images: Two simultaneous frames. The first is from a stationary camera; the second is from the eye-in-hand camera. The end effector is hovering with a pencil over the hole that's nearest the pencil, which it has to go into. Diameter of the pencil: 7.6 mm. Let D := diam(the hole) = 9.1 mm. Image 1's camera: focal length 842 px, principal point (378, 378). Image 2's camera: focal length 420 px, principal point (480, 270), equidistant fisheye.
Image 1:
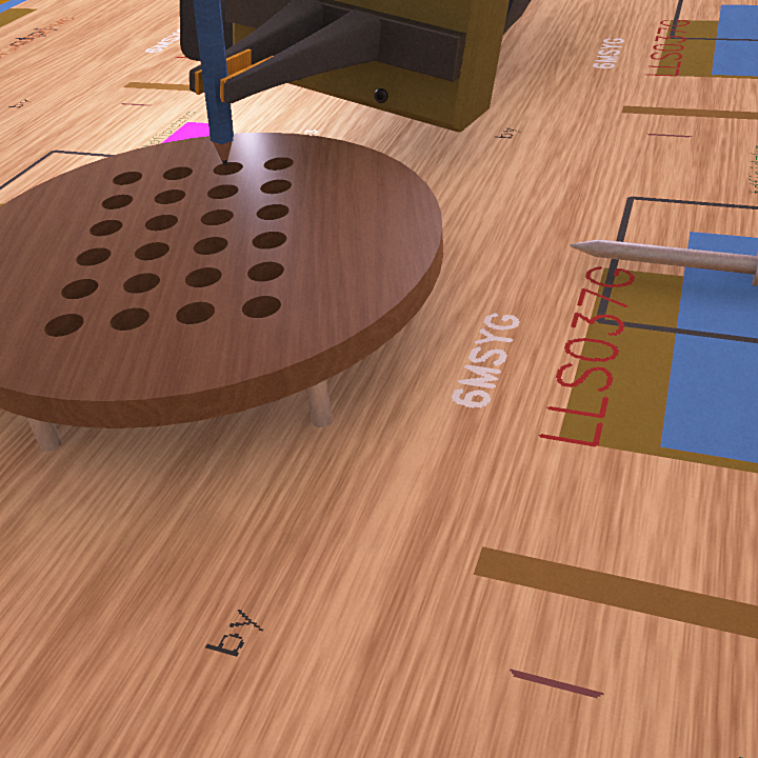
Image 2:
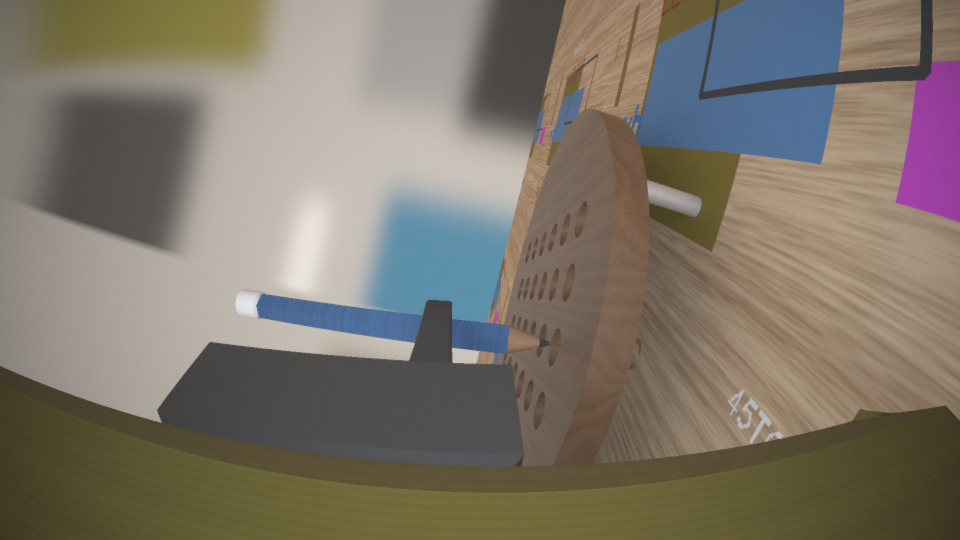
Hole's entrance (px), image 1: (228, 168)
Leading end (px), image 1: (225, 164)
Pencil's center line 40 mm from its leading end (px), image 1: (211, 37)
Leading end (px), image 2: (549, 343)
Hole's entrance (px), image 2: (554, 347)
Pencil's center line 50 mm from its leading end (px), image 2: (348, 319)
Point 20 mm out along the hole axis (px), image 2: (470, 329)
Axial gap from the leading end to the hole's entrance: 1 mm
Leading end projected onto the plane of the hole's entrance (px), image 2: (554, 344)
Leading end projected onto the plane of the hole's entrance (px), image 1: (226, 168)

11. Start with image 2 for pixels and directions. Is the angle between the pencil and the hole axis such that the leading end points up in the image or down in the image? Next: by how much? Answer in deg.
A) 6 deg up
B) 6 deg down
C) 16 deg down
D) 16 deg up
A

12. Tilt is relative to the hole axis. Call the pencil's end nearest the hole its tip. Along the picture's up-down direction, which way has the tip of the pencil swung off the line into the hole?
Upward

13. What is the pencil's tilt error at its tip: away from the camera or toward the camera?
The tip is off by 10° toward the camera.

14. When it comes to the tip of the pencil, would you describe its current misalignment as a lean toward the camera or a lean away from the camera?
Toward

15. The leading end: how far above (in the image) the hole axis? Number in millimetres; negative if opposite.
1
